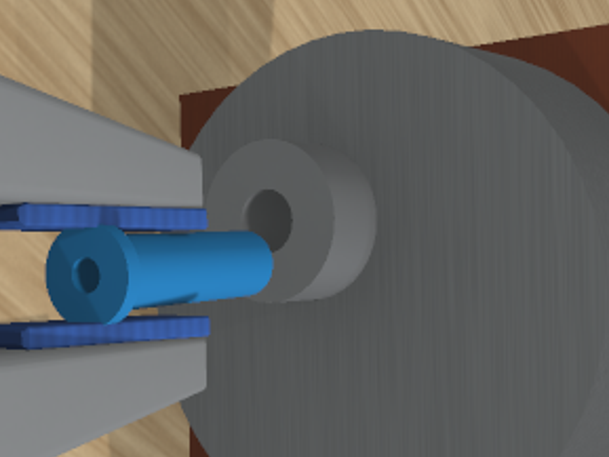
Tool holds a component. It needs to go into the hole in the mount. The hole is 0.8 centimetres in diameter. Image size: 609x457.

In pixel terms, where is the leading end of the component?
(244, 263)

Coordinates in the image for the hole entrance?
(266, 221)

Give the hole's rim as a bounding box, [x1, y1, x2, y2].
[241, 189, 292, 253]

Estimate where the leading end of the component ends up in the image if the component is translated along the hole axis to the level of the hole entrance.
(278, 262)

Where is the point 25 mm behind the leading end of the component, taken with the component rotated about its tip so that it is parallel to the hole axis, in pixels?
(92, 268)

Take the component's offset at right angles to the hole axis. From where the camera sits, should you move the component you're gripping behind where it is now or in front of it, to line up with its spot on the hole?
Behind

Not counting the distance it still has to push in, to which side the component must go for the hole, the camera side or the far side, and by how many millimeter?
To the far side, 1.9 mm.

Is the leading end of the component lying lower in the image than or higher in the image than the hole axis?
Lower

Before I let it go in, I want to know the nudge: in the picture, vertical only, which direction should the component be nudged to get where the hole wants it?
Up

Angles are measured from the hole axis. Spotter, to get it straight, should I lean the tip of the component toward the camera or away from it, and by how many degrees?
Toward the camera, 7°

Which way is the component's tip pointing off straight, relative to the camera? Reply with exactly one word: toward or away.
away

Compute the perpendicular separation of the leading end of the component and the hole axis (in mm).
5.4 mm

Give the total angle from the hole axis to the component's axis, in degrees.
7 degrees
